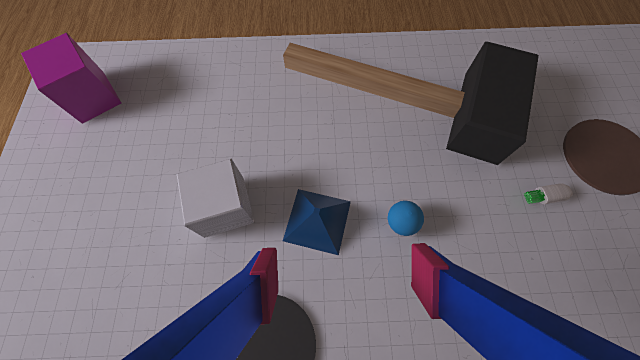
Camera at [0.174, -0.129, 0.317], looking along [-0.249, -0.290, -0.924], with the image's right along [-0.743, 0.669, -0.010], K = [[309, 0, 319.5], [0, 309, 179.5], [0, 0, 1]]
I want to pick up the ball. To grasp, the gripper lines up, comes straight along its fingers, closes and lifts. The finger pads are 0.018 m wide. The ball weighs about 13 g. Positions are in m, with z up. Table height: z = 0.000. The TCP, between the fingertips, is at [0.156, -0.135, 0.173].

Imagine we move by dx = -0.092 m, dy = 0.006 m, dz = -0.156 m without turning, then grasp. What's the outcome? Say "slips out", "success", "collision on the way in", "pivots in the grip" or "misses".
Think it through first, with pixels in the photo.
Open fingertips: [375, 227] and [436, 226]
Their height above the table: 0.017 m
Way in: clear.
The fingers overlap it by 0.013 m from their tips.
Width at the pads: 0.032 m
Once gripped, the pads press on it about 15° from head-on.
Weight: about 13 g
Center of mass: [405, 218]
The pads can hold that.
Answer: success

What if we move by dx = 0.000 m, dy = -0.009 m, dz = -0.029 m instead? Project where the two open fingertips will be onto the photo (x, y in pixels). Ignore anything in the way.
[274, 262] and [384, 259]

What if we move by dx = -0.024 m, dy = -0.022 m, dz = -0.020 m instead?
[291, 213] and [400, 210]
